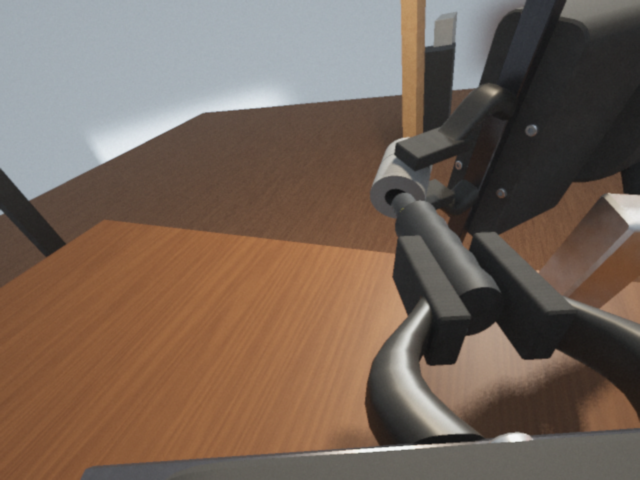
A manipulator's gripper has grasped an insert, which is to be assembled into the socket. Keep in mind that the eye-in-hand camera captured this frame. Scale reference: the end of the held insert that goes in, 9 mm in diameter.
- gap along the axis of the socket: 9 mm
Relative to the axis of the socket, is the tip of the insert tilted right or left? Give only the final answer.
left
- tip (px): (402, 203)
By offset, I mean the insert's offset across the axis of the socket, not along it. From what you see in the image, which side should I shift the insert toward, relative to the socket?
The left
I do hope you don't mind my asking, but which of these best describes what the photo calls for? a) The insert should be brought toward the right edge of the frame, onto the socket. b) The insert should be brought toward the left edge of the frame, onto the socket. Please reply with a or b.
b
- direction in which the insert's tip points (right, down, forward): [-0.05, -0.54, 0.84]
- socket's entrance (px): (396, 198)
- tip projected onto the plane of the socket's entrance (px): (406, 188)
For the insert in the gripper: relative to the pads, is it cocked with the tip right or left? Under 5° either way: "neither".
neither
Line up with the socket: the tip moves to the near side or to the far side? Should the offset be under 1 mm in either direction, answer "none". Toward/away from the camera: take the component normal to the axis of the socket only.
far side
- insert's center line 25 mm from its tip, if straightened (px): (390, 249)
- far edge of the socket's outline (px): (394, 207)
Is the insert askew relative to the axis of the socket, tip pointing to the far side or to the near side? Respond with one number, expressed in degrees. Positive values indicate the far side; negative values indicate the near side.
18
